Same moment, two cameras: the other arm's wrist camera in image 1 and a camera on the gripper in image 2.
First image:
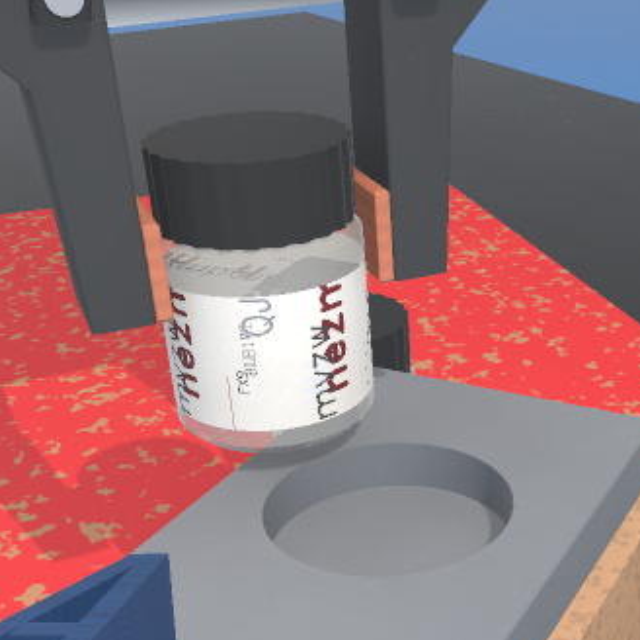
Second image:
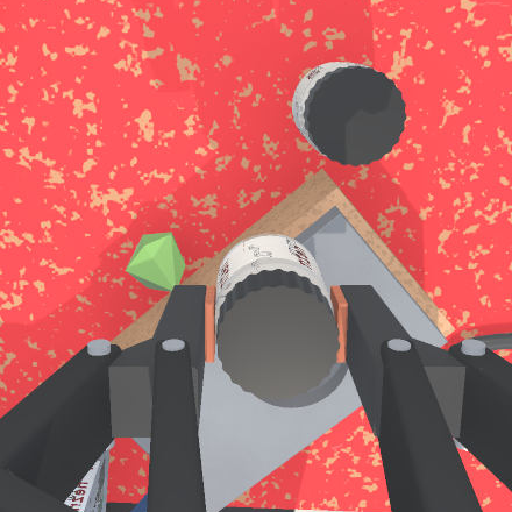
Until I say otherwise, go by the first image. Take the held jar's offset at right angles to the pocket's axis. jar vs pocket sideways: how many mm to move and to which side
15.5 mm, right
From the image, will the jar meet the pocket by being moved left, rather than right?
No
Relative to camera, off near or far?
Far
